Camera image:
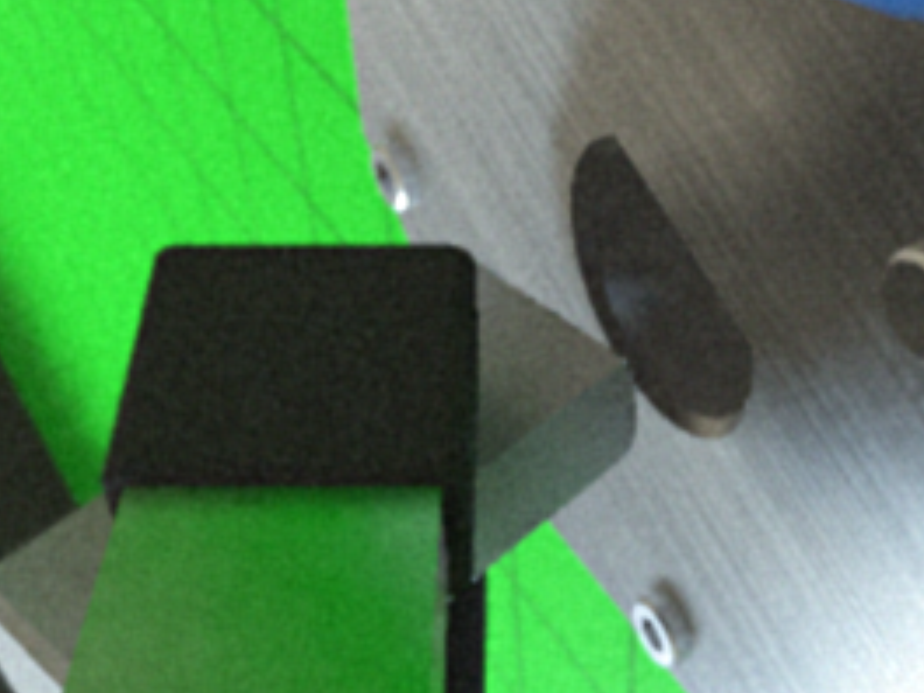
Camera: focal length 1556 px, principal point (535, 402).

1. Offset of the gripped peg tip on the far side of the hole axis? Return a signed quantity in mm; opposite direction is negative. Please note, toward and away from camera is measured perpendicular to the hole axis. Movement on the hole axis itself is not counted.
10
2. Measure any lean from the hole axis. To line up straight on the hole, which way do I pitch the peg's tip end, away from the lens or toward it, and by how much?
Toward the lens, 11°
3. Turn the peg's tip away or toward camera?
toward
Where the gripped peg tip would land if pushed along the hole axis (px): (602, 329)
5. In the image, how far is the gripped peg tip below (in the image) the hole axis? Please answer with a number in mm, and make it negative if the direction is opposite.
1
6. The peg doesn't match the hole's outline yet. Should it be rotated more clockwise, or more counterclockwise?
It should be rotated more clockwise.
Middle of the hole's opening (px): (655, 290)
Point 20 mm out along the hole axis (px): (365, 414)
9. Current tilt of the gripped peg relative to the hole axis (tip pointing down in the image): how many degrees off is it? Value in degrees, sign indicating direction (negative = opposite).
-11
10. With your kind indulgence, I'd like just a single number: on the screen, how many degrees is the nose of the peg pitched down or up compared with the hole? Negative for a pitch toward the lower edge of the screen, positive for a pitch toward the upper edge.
+11°
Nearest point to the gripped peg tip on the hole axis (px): (597, 315)
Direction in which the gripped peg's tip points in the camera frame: [0.69, -0.52, 0.50]
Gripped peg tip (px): (549, 352)
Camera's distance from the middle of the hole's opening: 9.7 cm
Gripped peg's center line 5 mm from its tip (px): (496, 391)
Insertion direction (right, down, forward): [0.86, -0.38, 0.35]
